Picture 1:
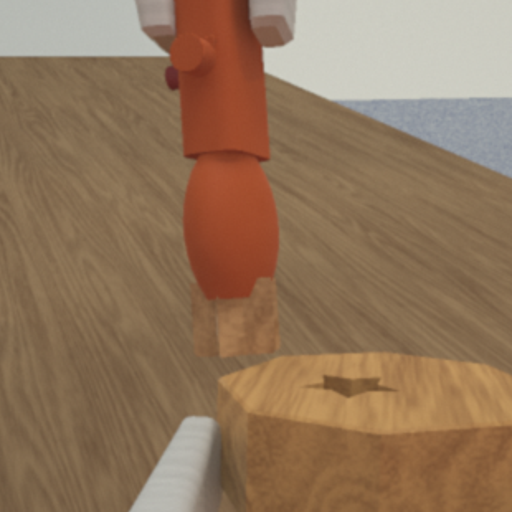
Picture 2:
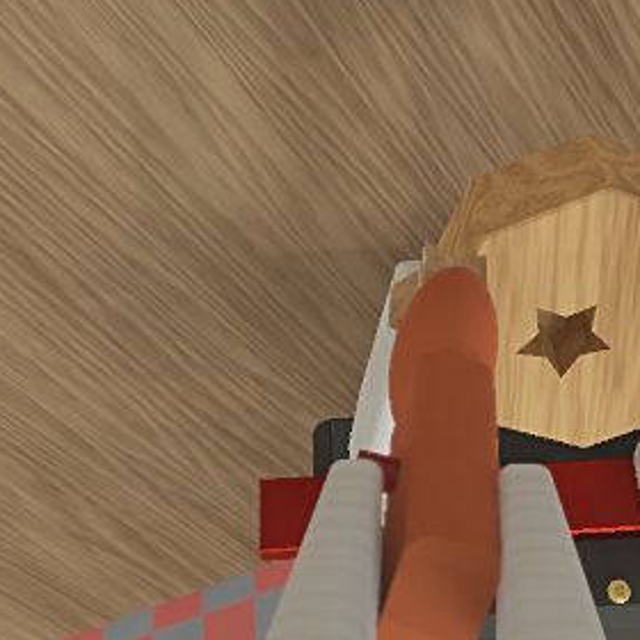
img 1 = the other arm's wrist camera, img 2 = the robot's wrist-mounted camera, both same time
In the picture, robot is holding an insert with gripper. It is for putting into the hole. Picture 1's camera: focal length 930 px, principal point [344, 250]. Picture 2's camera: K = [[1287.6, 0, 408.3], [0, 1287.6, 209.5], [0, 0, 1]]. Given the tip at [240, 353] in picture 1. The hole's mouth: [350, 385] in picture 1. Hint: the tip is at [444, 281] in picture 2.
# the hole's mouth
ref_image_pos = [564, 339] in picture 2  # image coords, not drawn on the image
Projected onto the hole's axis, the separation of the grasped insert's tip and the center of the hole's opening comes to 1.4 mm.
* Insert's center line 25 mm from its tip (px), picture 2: [442, 377]
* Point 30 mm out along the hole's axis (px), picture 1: [357, 185]

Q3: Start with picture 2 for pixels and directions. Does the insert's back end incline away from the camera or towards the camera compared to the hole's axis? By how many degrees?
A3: 9° towards
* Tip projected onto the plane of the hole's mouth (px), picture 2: [443, 276]

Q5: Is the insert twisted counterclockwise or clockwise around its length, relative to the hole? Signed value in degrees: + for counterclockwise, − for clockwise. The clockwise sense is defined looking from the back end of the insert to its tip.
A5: -16

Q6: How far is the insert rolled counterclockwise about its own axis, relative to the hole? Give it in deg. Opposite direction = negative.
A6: -16
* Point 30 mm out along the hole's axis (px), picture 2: [603, 481]
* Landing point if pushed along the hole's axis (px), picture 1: [240, 362]

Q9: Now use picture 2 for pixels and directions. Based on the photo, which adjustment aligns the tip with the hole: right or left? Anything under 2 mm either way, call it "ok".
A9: Right

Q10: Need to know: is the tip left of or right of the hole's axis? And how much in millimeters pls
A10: 15.6 mm left

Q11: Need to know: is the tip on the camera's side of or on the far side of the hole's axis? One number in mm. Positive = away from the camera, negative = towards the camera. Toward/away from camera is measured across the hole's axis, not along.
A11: -16.7

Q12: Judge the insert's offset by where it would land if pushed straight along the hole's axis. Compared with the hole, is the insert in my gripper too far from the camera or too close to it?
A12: It's too close to the camera.
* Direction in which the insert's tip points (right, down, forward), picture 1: [0.07, 1.00, -0.05]

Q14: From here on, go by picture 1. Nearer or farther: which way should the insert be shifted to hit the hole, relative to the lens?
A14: Nearer

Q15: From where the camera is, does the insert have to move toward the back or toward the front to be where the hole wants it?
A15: front
